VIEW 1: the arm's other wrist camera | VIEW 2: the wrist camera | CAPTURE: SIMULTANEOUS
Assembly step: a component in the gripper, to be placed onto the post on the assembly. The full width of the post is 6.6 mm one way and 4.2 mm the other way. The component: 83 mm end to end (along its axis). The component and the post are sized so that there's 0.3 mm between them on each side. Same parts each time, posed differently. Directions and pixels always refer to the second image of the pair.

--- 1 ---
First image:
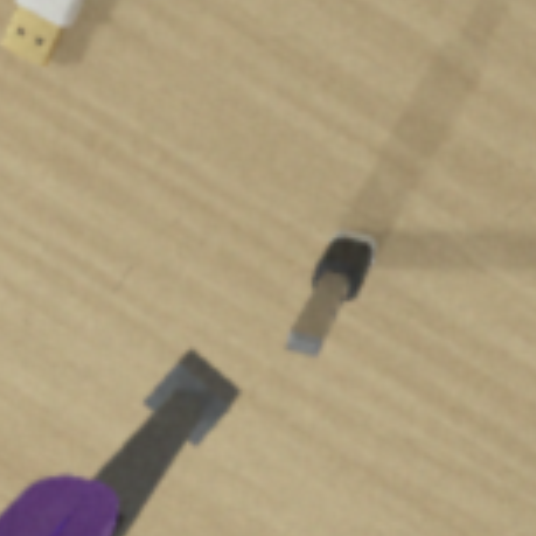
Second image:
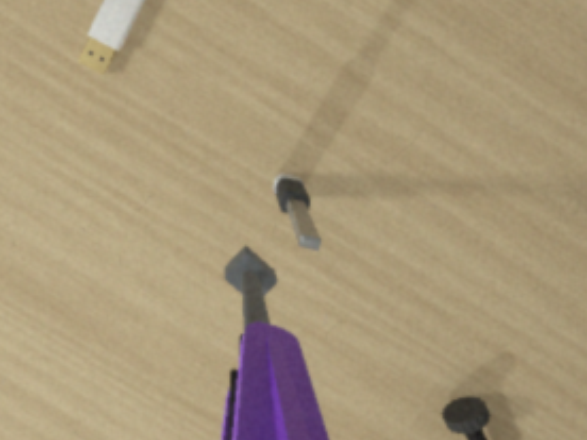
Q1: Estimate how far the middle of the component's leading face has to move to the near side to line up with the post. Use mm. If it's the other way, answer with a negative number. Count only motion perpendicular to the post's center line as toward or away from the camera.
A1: 2
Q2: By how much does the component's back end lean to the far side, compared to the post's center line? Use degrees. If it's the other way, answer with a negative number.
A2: -2
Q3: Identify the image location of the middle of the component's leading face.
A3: [249, 269]

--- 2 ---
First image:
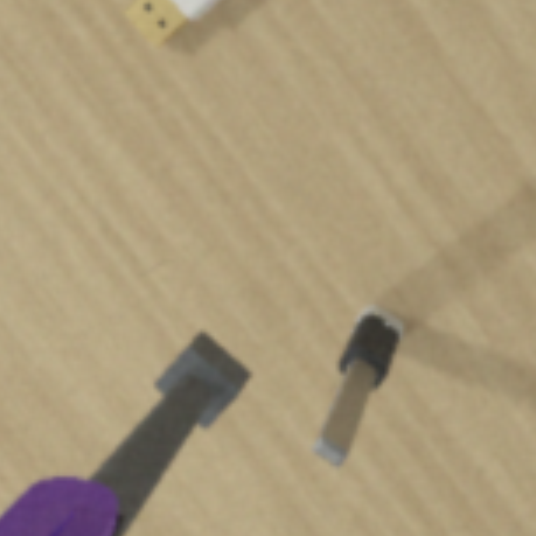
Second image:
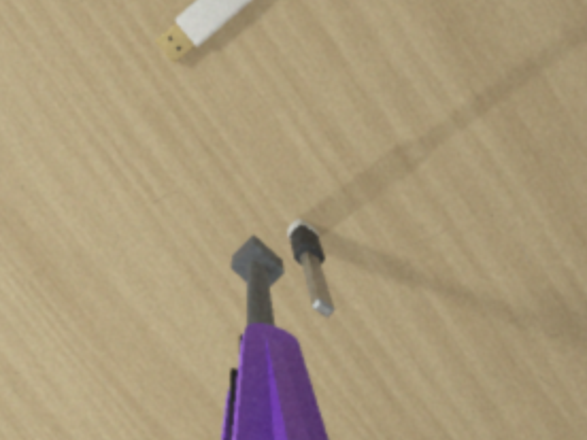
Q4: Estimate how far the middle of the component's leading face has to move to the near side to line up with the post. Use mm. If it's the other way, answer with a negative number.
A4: -22
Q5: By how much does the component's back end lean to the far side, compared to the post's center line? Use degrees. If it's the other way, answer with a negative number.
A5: 0
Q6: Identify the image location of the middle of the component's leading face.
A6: [257, 258]

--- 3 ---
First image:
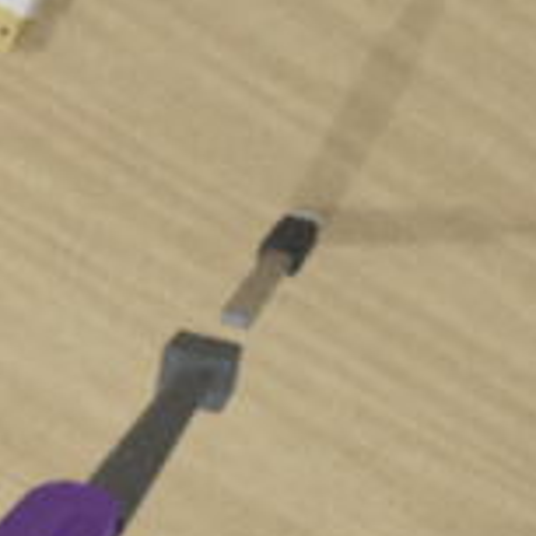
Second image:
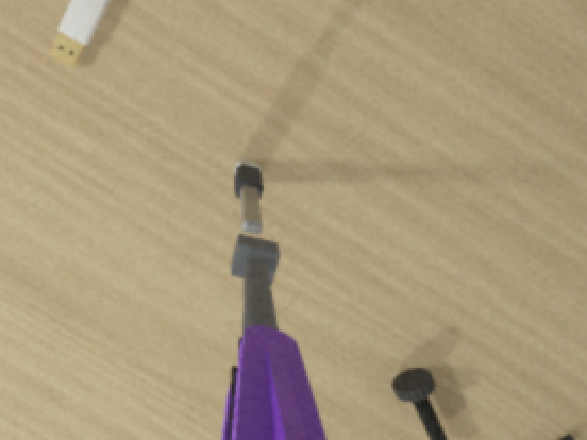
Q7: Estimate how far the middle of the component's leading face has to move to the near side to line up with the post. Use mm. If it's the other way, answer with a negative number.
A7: 0
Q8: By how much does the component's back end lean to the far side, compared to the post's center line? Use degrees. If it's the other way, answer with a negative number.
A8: 0
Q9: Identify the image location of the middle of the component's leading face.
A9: [254, 253]
